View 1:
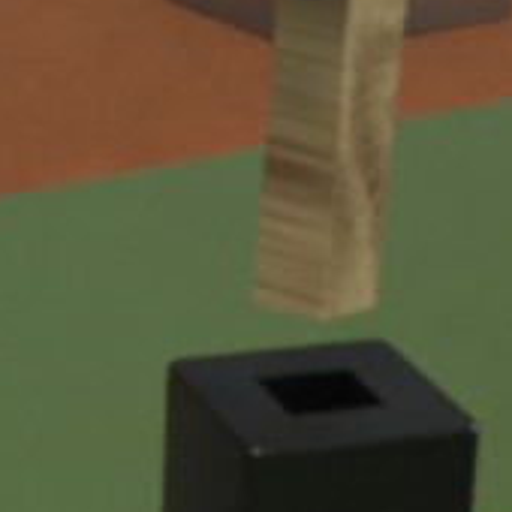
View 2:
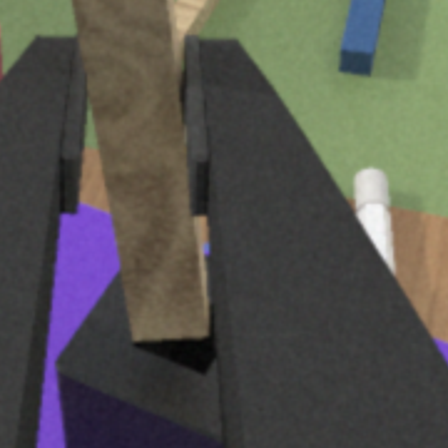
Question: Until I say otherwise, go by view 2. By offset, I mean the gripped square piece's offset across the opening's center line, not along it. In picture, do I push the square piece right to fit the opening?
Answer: Yes
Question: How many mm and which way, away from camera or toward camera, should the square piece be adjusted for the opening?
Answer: 2.6 mm away from the camera.
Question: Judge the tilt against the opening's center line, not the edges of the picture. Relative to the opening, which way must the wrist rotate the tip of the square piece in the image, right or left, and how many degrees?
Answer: Left, 4 degrees
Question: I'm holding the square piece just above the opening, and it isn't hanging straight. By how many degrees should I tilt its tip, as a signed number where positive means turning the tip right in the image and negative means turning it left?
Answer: -4°
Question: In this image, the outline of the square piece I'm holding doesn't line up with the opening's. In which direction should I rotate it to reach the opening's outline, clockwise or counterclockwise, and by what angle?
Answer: Clockwise, 28°.
